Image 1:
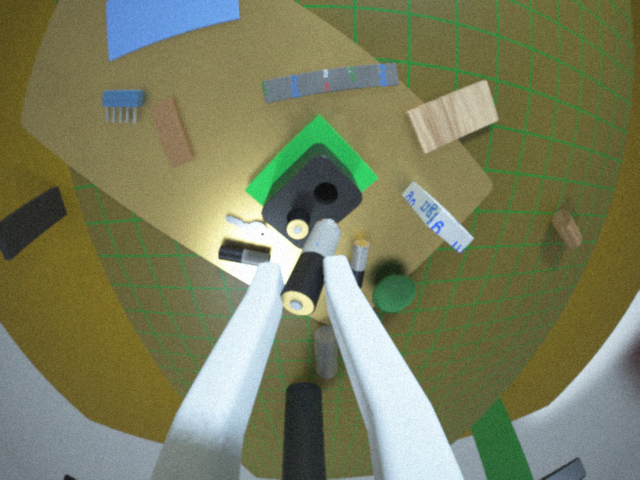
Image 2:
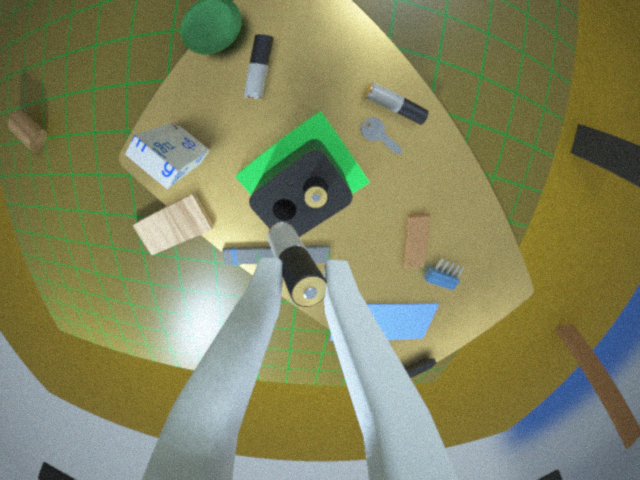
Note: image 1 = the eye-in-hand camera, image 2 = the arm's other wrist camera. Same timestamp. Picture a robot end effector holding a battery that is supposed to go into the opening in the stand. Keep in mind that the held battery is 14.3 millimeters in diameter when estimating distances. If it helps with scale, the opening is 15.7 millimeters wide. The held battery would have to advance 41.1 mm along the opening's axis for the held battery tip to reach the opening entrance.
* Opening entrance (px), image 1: (325, 193)
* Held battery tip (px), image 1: (327, 230)
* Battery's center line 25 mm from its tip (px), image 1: (314, 261)
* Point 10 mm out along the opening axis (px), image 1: (326, 199)
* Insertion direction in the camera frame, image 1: [-0.03, -0.50, 0.87]
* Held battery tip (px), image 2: (281, 234)
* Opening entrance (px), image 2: (284, 209)
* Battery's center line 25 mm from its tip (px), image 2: (292, 258)
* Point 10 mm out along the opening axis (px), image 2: (283, 216)
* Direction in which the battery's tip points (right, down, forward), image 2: [-0.32, -0.42, 0.85]
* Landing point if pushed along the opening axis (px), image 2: (286, 203)
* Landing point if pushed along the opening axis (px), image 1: (323, 200)

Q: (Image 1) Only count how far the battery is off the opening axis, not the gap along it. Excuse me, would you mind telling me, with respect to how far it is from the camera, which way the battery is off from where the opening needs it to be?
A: Too far from the camera

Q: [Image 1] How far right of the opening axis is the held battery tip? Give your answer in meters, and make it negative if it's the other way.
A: -0.0018

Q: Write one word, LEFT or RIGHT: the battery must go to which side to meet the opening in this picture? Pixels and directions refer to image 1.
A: RIGHT

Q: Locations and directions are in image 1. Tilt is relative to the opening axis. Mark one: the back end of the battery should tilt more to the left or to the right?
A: right

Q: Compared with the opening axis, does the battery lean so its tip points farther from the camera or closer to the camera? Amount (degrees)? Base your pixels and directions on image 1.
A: 4 deg closer
